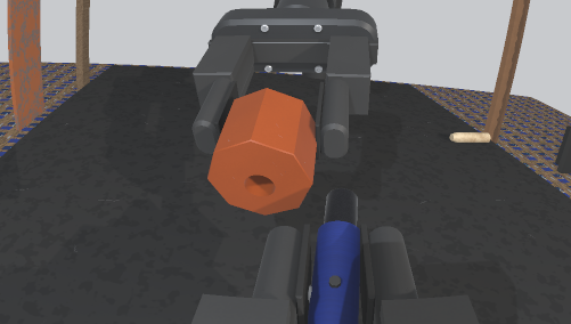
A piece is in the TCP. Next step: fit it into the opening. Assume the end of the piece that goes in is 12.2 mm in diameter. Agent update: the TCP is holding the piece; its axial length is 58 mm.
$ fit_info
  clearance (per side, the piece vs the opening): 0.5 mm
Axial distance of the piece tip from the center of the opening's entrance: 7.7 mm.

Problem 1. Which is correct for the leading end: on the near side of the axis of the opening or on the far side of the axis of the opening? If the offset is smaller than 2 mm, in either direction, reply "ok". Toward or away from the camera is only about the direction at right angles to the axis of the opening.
Near side
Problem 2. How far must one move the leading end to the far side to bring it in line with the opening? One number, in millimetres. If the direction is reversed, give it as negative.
8.3
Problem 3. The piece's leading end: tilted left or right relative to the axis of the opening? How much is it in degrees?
Right, 2.1°
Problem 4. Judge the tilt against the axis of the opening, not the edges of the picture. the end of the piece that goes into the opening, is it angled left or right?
right
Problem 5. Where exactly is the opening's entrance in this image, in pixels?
(259, 186)
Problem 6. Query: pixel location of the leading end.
(342, 198)
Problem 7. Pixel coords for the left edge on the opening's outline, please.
(244, 183)
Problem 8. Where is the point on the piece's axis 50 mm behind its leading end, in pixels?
(333, 317)
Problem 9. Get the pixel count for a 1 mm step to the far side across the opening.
1.6
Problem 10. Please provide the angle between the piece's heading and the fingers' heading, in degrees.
20.7°
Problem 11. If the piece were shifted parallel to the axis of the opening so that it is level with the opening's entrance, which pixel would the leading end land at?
(342, 183)
